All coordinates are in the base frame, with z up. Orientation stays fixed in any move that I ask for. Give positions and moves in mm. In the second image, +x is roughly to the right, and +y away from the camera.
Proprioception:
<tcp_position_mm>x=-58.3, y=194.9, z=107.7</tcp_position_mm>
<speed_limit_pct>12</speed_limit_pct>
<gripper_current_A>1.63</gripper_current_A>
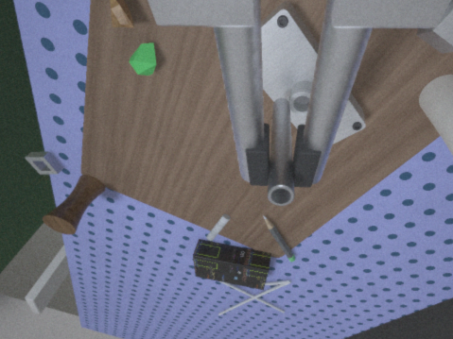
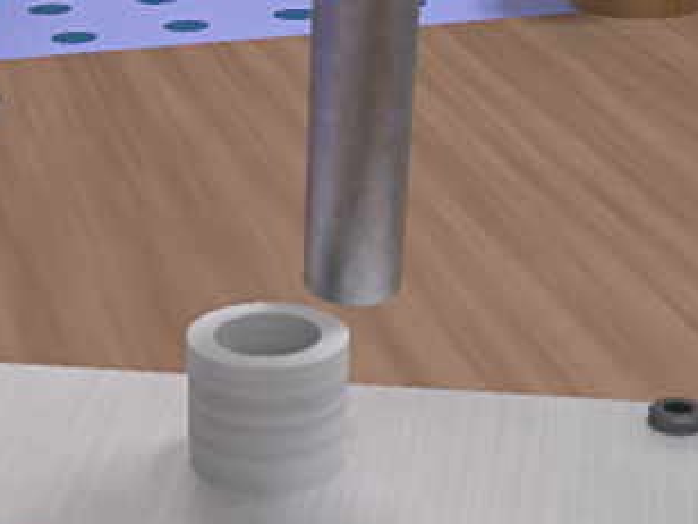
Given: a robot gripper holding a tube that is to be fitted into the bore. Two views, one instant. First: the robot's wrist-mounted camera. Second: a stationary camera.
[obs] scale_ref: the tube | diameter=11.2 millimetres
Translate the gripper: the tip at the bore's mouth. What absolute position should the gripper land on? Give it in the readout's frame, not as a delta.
x=-67.1, y=184.4, z=105.4
